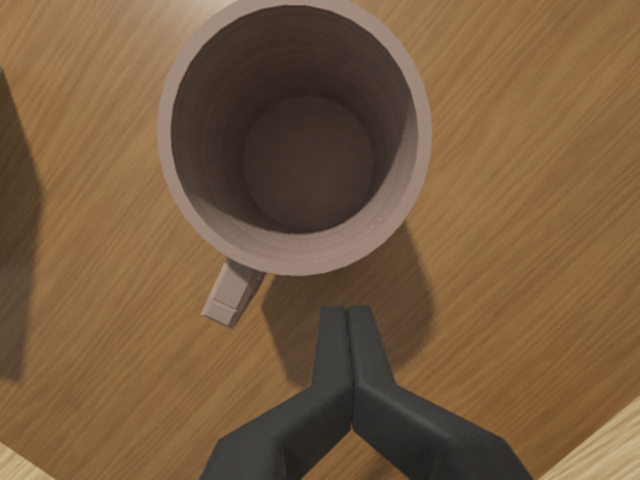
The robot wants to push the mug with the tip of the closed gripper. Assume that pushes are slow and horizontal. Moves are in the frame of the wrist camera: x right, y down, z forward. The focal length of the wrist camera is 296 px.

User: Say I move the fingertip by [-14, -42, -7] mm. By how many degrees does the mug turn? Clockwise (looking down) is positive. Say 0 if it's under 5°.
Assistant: 0

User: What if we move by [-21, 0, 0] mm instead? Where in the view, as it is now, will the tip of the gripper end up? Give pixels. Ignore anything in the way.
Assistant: [280, 329]

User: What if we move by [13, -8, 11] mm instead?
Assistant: [378, 297]
